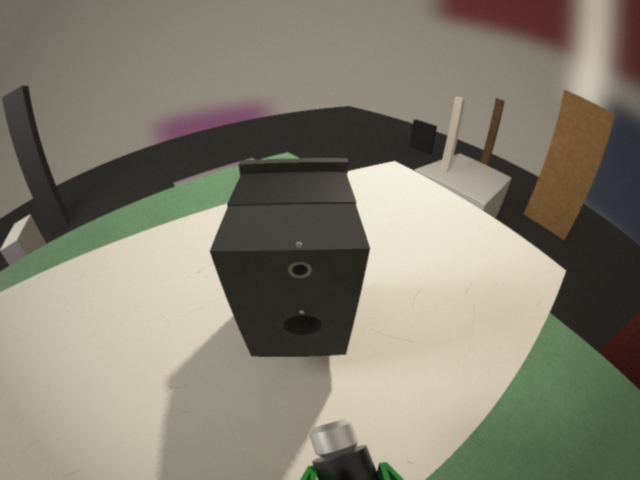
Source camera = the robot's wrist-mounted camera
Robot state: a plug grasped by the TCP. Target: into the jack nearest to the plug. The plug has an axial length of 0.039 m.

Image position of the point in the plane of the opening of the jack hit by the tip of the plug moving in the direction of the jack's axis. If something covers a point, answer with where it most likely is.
[321, 330]
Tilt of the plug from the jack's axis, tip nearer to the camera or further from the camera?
nearer
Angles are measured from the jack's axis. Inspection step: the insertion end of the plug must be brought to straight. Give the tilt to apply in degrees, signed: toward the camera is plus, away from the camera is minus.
-8.5°
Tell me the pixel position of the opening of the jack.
[302, 325]
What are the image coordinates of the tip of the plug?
[328, 423]
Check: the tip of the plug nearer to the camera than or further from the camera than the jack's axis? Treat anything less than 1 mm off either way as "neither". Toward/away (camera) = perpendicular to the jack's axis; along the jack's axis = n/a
further
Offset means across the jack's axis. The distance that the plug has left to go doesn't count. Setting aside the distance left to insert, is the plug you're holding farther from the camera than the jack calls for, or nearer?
Farther
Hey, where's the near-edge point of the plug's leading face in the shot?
[329, 422]
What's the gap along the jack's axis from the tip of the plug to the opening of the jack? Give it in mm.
46 mm
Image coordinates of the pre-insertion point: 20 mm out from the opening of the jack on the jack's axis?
[303, 364]
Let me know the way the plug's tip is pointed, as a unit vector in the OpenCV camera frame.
[-0.29, -0.70, 0.66]
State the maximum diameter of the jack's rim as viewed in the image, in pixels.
39 px
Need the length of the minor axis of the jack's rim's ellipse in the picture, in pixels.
20 px
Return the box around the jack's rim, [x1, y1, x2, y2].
[283, 315, 322, 335]
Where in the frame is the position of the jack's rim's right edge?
[322, 324]
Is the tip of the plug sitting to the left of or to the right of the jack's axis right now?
right
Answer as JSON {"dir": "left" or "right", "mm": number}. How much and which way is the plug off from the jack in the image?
{"dir": "right", "mm": 9}
